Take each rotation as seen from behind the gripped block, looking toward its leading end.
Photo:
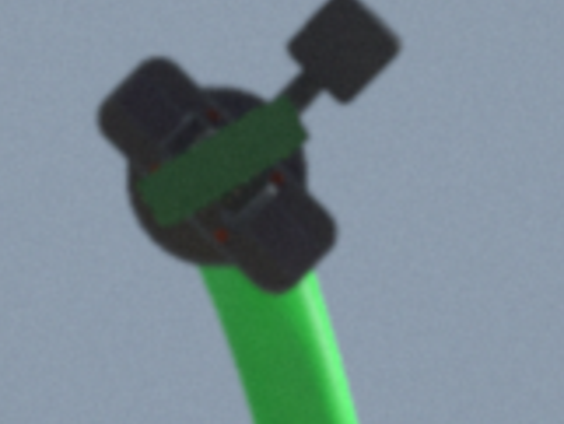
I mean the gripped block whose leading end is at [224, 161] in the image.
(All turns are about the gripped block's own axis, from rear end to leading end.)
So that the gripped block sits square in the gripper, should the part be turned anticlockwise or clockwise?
Clockwise
